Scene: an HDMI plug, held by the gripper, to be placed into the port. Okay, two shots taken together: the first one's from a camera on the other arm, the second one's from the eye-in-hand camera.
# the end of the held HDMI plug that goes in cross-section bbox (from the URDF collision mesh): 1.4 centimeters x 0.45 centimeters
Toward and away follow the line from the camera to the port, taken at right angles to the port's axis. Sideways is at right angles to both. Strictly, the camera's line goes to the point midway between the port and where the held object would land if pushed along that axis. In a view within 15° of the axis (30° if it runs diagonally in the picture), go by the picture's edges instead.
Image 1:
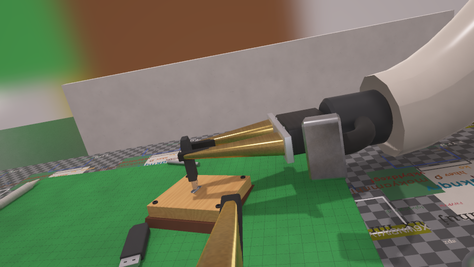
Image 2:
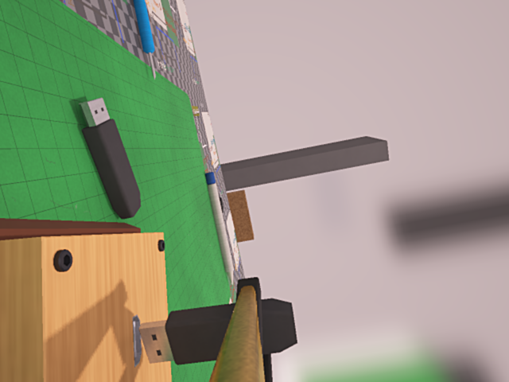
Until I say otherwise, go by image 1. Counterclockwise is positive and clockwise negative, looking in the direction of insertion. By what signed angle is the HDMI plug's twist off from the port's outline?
+25°
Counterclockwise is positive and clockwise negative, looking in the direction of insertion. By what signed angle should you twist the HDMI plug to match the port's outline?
-25°
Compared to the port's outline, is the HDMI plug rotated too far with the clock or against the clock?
against
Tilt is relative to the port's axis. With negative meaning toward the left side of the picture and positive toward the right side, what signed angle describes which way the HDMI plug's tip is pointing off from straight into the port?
+2°
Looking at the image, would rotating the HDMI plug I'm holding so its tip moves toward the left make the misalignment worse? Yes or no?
No
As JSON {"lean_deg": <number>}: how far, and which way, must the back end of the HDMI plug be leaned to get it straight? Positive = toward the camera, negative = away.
{"lean_deg": -2}
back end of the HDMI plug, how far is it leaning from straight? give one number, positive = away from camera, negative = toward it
-2°
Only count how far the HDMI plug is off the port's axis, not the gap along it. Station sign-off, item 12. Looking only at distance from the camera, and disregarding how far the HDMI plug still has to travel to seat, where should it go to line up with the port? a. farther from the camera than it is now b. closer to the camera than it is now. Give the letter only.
b
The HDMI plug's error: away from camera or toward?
Away from the camera.
